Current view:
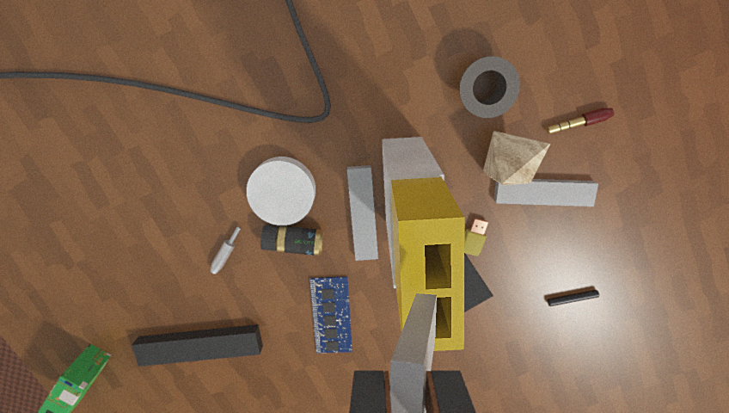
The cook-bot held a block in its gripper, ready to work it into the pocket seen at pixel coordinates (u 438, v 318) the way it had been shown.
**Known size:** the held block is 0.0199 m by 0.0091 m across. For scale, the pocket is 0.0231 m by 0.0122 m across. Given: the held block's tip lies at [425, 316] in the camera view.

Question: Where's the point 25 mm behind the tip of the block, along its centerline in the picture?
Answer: [421, 333]
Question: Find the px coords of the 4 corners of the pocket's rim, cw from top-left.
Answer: [425, 298], [451, 296], [451, 337], [426, 339]
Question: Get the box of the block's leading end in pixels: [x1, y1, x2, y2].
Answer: [414, 293, 436, 339]
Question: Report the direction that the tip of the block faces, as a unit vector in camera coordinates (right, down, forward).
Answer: [0.19, -0.05, 0.98]
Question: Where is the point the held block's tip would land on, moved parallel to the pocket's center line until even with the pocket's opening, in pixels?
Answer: [420, 294]
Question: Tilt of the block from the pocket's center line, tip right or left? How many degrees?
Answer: 6° right
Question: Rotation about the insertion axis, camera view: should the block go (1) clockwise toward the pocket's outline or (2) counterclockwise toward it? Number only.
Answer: 2
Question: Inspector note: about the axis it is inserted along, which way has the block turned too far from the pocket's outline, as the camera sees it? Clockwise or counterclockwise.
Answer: clockwise
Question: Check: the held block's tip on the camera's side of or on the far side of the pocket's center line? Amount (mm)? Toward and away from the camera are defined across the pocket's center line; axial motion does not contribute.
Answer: 14.8 mm to the camera's side
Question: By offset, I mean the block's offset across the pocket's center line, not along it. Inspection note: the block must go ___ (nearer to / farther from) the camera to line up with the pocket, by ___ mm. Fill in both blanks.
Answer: Farther from, 14.8 mm
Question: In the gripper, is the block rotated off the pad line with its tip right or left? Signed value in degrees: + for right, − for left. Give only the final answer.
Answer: +11
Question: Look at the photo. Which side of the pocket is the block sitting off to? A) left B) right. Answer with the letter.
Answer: A
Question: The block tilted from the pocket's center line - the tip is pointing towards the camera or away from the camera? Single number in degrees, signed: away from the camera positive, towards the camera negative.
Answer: +18
